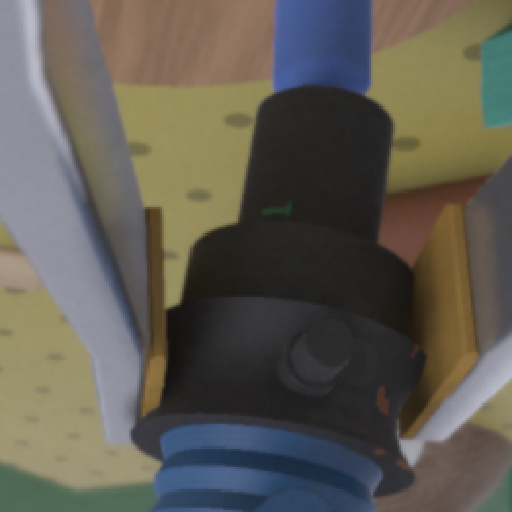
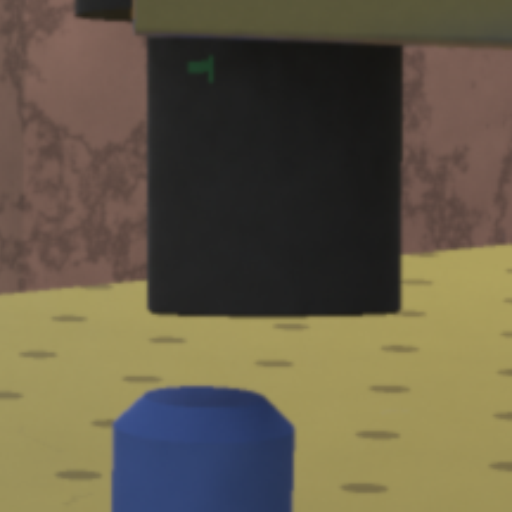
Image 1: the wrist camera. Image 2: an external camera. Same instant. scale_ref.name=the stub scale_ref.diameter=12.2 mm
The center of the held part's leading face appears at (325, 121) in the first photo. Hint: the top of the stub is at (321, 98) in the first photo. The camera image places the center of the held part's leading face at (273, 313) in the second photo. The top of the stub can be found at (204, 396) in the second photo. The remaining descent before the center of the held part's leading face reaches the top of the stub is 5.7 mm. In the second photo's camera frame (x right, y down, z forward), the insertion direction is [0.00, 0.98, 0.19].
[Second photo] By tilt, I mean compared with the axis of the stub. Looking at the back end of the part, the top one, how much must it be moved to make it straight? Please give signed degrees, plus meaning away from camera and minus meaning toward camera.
-7°
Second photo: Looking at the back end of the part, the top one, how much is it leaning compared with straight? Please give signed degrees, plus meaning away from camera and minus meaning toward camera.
+7°
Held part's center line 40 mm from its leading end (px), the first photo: (274, 432)
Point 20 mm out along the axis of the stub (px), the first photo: (317, 244)
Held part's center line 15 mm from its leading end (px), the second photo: (274, 87)
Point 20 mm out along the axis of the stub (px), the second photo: (212, 98)
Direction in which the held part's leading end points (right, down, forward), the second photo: [0.01, 1.00, 0.06]
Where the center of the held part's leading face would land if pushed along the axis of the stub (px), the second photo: (271, 397)
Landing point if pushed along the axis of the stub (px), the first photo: (326, 79)
